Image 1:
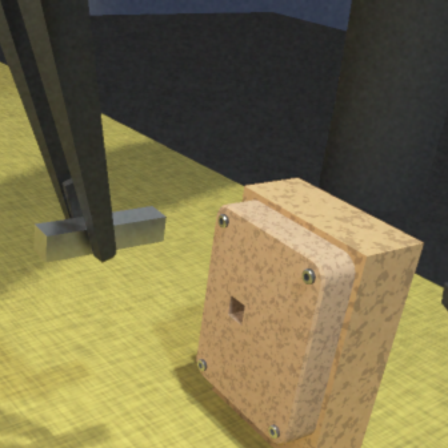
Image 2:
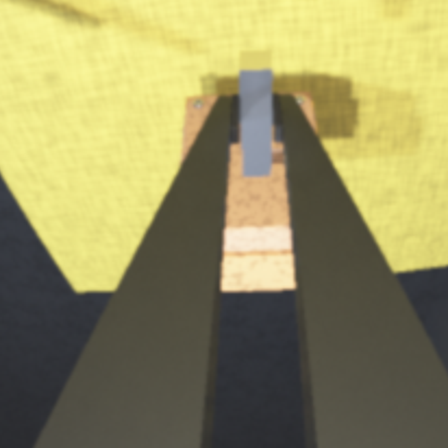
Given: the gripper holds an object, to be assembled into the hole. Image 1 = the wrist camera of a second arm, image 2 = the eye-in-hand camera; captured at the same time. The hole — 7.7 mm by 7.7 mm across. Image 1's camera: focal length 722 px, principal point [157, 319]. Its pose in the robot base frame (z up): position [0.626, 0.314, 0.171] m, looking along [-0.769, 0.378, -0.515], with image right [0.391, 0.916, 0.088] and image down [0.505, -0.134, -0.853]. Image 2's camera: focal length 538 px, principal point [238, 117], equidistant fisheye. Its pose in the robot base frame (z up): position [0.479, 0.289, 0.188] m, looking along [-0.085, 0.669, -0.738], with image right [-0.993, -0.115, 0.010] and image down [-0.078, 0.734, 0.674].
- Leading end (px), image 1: [157, 223]
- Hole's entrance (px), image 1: [236, 310]
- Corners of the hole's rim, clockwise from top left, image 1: [231, 295], [245, 305], [241, 325], [228, 314]
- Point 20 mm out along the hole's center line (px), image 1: [186, 322]
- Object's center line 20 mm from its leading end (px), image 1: [92, 234]
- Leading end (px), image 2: [257, 166]
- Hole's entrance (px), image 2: [272, 156]
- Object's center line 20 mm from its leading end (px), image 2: [256, 109]
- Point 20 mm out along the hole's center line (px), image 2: [273, 116]
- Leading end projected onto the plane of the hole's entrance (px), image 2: [257, 249]
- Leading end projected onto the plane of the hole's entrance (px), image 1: [269, 204]
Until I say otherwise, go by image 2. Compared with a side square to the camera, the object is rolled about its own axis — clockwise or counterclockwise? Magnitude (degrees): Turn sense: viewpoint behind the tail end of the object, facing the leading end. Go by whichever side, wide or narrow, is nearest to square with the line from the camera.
Hard to tell from this view: probably between 15° clockwise and 21° counterclockwise. A closer look or another angle would help.
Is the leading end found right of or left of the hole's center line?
Left
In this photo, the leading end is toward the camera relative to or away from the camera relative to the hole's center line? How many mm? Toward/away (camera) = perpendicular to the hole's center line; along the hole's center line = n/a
Toward, 40.8 mm
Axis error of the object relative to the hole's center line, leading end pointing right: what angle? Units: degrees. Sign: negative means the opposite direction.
0
